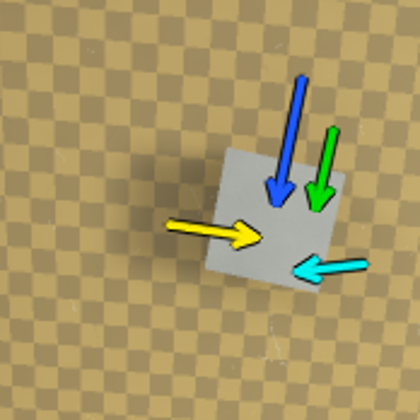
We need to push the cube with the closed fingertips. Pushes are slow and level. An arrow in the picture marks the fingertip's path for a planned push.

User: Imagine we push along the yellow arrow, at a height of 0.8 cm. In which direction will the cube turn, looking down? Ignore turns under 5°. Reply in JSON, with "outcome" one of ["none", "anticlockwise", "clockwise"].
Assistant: {"outcome": "anticlockwise"}
